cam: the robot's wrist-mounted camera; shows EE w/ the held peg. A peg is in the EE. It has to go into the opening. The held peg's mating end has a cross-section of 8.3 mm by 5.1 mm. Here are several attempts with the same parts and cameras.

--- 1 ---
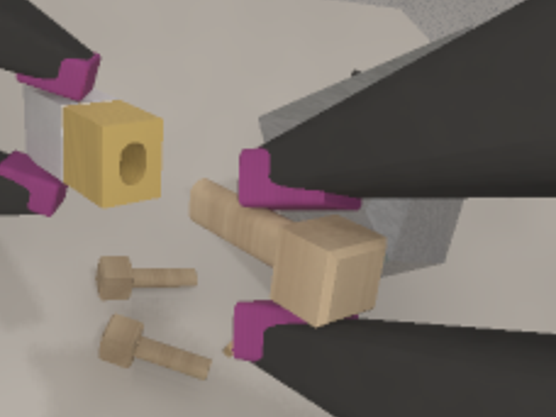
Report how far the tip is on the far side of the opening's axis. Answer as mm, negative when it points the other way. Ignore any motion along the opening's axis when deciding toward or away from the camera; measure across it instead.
-4.3
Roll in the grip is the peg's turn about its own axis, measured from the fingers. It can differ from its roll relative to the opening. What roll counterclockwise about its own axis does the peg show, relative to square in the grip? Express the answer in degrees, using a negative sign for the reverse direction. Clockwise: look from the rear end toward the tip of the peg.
13
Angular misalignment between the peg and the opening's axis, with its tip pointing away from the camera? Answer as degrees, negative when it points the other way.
0
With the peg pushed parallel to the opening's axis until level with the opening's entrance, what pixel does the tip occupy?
(118, 154)

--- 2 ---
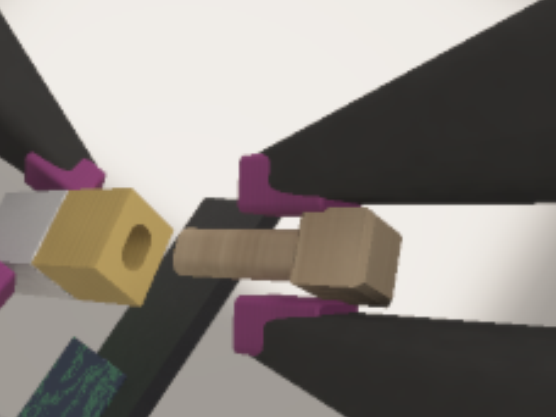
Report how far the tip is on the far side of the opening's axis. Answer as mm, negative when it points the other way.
-2.9
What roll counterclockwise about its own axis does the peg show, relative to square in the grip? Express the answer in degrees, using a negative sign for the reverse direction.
-16
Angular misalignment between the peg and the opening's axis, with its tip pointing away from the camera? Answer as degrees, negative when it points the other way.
0
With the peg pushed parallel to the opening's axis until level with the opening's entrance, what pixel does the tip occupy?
(126, 249)

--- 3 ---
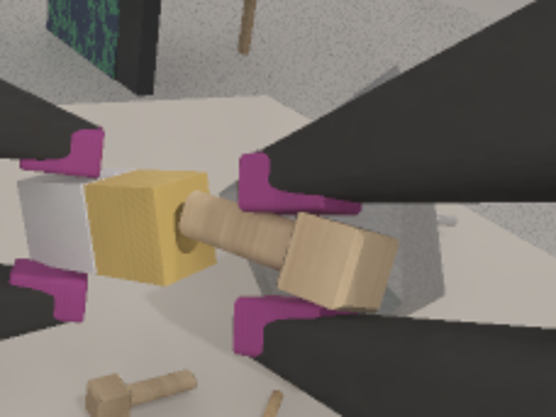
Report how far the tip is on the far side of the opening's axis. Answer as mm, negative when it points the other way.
-1.4
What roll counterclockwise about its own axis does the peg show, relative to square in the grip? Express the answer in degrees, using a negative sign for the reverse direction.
-5
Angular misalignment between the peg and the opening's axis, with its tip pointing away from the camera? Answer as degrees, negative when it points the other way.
4
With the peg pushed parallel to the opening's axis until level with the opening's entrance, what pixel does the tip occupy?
(182, 212)

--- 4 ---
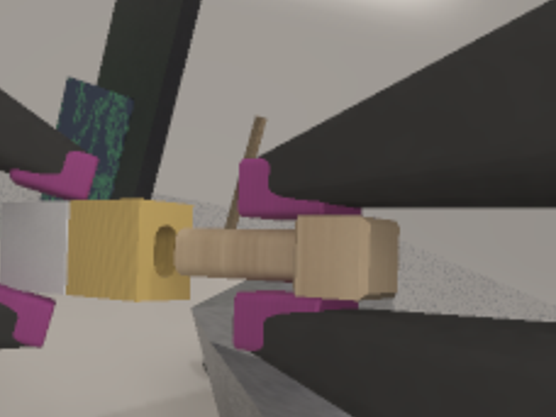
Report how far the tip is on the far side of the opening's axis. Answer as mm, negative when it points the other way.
0.0
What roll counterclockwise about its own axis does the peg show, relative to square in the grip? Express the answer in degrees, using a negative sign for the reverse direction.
0
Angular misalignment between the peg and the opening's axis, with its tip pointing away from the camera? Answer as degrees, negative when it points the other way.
0
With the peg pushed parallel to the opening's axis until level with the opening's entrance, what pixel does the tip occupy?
(165, 251)

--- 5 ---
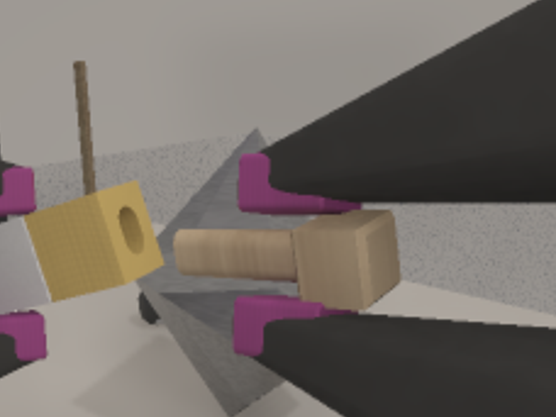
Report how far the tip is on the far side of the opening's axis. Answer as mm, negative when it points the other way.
-4.9
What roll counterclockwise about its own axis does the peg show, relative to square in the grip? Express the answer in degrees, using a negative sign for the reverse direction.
18
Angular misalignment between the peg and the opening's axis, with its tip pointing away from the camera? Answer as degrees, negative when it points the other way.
11
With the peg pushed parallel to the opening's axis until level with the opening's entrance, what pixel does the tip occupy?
(126, 266)

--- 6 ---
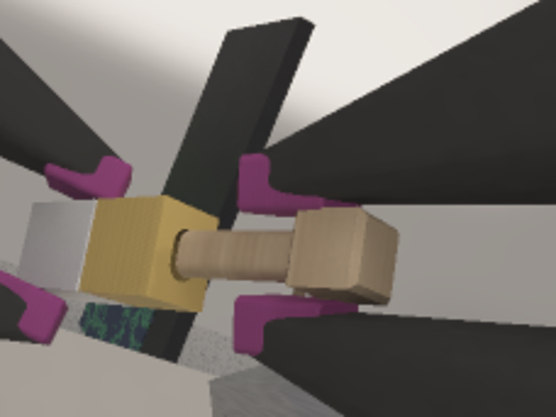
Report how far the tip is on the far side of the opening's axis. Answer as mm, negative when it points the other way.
0.3
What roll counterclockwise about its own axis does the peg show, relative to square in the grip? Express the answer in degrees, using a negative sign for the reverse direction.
-13
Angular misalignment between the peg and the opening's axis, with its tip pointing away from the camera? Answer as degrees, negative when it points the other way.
0
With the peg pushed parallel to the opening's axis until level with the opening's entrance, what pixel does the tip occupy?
(185, 254)

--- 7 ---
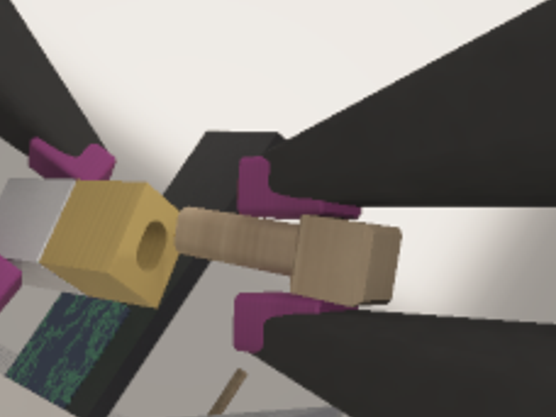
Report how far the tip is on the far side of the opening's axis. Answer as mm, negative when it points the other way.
2.6
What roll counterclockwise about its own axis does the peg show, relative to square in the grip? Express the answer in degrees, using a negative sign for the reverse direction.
0
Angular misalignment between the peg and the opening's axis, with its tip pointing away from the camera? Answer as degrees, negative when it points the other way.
0
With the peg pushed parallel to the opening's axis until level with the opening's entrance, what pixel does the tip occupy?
(163, 228)
